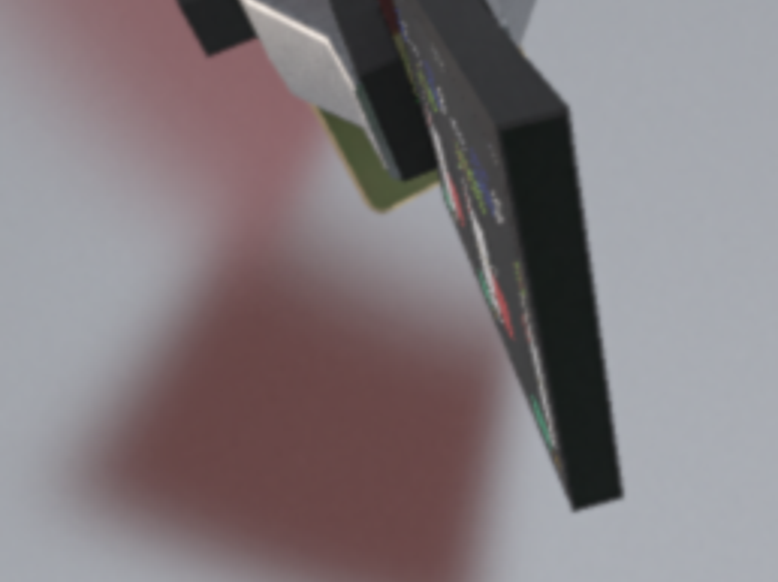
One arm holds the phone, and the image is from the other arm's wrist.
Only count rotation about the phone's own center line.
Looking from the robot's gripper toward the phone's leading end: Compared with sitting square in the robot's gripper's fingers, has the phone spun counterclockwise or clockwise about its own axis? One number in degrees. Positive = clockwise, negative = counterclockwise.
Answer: -7
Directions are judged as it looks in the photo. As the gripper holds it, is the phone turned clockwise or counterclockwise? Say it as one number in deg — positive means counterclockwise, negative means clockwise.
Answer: -7
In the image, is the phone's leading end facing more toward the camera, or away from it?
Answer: toward
